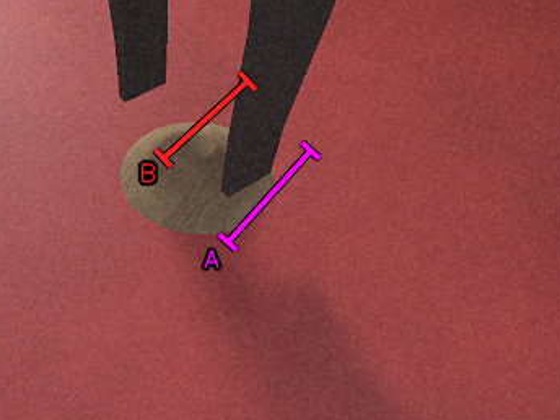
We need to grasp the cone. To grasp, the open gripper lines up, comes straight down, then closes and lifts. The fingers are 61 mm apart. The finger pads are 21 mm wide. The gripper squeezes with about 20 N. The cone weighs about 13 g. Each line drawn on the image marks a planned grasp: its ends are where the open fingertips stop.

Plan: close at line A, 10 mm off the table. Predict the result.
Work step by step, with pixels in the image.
Open fingertips: [227, 242] and [310, 150]
Way in: clear.
Between the pads: nothing. They close 4 mm short of it.
Answer: The fingers miss it, and close on air.
